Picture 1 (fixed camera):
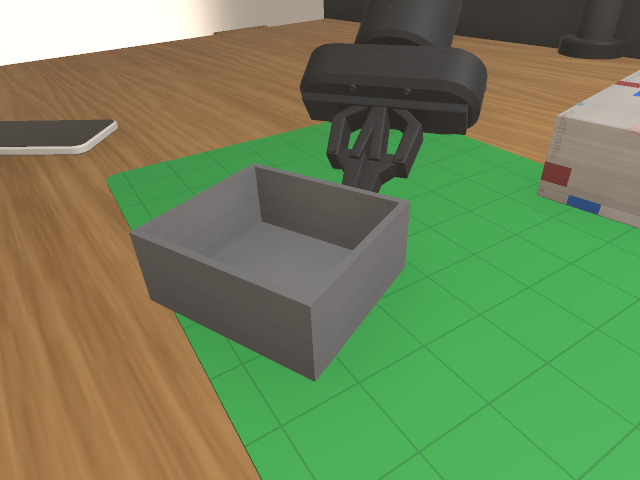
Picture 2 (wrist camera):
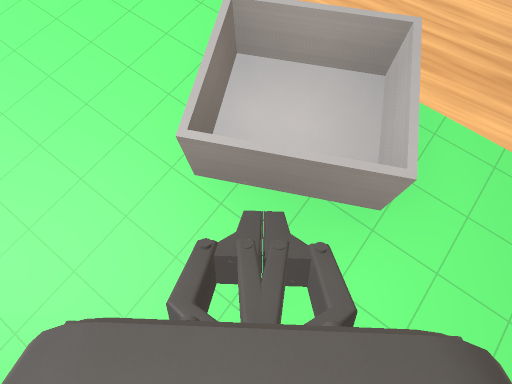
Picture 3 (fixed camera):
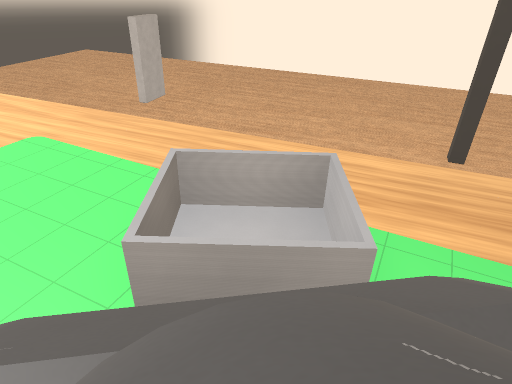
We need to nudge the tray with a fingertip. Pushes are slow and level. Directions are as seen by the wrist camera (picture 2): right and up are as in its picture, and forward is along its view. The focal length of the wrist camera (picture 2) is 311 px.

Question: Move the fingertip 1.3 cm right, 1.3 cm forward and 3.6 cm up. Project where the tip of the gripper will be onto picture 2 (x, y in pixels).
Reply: (288, 148)

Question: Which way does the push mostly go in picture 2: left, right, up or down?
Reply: up

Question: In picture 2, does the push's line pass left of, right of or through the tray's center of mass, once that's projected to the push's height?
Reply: Through it

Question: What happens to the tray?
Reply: It slides along with almost no turn.
